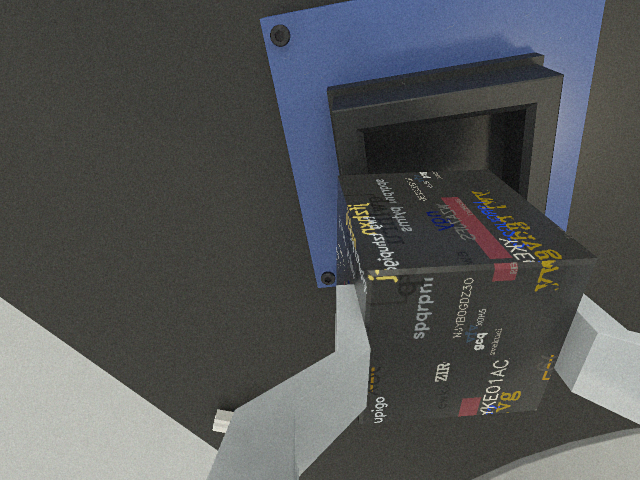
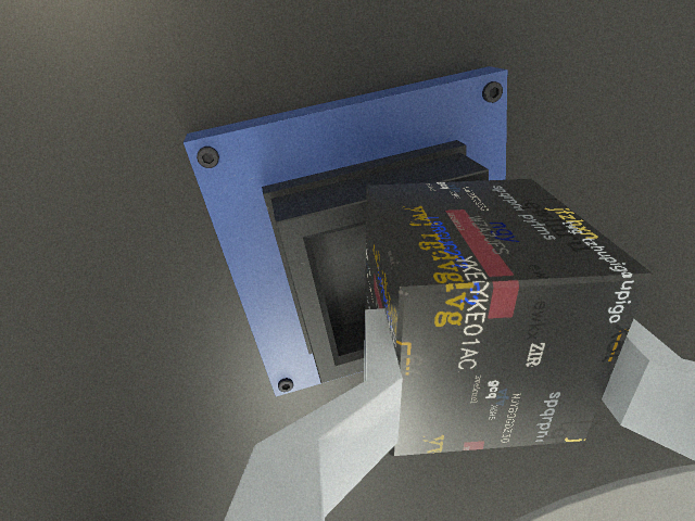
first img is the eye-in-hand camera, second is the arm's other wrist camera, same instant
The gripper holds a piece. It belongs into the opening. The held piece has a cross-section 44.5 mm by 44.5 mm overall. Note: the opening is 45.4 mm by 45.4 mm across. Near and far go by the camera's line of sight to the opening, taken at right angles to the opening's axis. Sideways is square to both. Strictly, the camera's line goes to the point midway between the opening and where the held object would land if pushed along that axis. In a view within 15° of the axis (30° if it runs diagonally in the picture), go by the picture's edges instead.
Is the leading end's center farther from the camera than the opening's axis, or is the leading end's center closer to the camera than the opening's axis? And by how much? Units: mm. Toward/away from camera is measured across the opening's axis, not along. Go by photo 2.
closer, 4.3 mm
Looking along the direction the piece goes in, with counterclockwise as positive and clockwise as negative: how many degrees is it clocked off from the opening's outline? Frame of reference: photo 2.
-9°
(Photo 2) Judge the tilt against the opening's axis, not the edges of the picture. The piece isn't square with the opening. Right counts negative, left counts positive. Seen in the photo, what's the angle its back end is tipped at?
7°
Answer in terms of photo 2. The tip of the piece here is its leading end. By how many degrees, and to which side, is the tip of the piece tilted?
7° to the right
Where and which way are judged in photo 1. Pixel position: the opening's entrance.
(444, 195)
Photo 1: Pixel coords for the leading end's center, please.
(405, 237)
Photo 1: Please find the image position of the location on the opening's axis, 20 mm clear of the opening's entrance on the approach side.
(459, 228)
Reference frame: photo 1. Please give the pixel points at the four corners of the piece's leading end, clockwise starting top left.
(339, 177), (484, 171), (460, 287), (338, 294)
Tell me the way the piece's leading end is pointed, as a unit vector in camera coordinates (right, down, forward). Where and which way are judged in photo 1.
[-0.08, -0.50, 0.86]
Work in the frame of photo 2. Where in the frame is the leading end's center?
(441, 253)
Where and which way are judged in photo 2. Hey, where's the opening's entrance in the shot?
(397, 286)
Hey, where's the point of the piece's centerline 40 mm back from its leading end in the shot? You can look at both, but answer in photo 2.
(490, 345)
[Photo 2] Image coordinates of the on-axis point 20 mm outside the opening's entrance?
(420, 325)
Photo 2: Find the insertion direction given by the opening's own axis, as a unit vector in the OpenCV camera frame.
[-0.21, -0.47, 0.86]
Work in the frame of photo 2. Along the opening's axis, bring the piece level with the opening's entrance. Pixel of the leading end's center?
(434, 246)
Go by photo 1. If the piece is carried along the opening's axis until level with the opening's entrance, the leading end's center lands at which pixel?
(404, 230)
